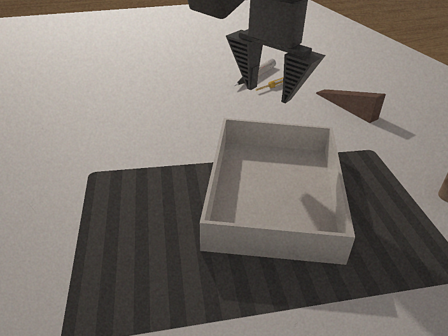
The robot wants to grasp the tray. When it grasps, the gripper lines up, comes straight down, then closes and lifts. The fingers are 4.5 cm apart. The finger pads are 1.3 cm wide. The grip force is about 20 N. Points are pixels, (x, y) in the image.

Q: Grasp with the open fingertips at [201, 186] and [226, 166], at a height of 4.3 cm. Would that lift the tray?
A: No.
